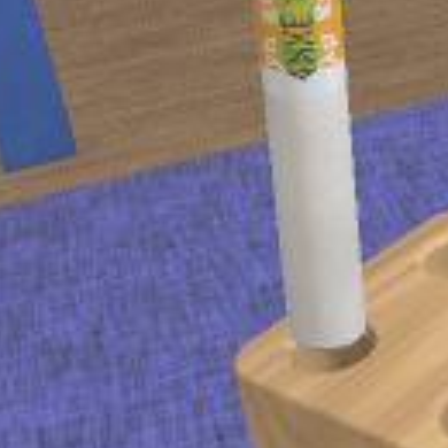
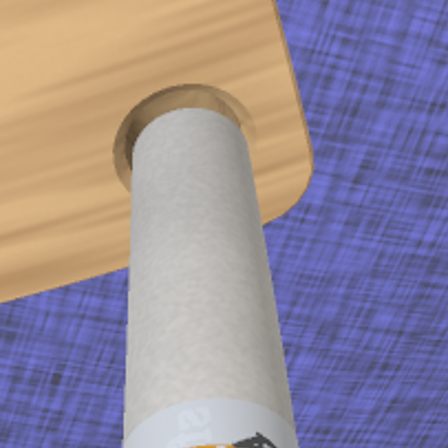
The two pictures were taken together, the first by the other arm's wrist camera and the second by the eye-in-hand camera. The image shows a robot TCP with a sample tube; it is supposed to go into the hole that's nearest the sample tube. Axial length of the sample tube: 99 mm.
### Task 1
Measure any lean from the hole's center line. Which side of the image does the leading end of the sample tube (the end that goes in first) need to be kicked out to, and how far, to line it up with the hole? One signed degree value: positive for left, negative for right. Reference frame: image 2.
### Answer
7.0°
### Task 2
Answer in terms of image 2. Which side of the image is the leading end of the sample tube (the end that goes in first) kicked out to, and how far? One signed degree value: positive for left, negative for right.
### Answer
-7.0°
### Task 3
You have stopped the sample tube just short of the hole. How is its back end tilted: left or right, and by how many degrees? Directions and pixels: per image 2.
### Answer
Left, 7.0°
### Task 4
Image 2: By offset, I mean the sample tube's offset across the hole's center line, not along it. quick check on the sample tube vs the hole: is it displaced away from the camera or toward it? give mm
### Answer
toward the camera, 0.8 mm
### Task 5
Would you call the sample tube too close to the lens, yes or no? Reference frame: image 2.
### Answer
Yes
